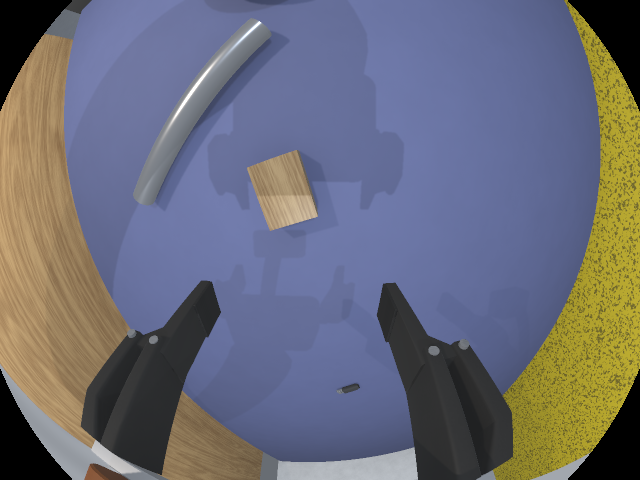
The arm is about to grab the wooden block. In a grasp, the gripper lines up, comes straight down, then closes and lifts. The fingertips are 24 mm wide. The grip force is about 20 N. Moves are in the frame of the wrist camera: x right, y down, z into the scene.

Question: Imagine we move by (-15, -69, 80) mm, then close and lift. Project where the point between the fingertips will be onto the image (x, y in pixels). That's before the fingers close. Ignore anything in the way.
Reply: (289, 203)

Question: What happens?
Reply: It's held firmly, and lifts cleanly.
